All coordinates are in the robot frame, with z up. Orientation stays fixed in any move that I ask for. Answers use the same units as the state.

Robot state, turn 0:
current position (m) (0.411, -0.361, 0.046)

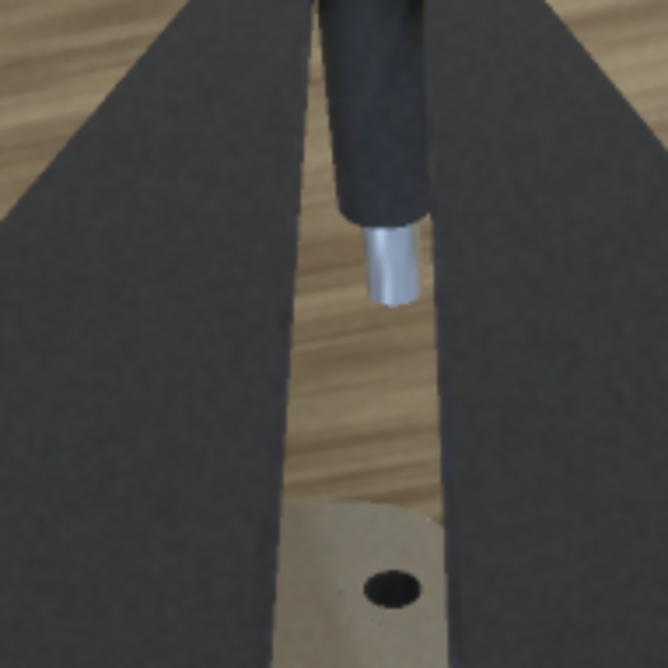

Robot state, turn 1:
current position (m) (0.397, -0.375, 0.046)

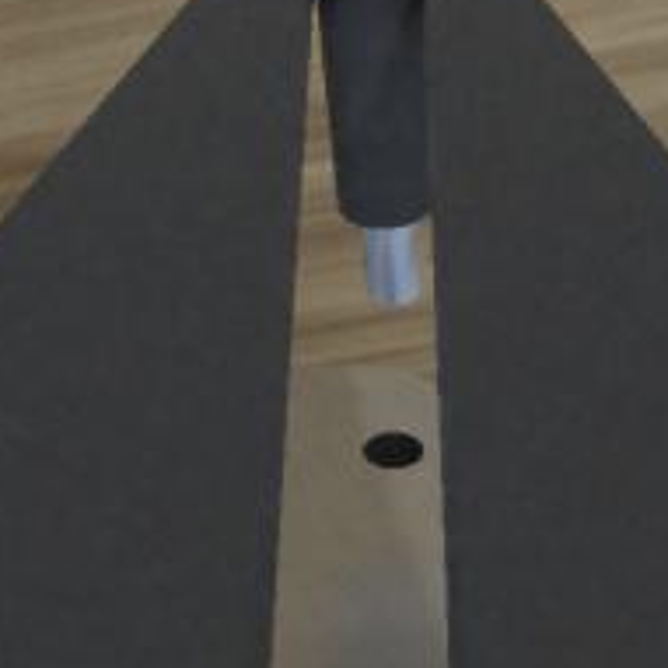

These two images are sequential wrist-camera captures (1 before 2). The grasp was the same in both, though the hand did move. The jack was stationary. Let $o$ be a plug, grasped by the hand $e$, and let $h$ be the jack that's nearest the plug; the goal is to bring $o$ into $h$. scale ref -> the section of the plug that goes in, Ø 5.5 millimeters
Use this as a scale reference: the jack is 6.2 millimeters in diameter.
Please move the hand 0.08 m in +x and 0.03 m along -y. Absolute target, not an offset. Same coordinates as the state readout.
(0.477, -0.405, 0.046)
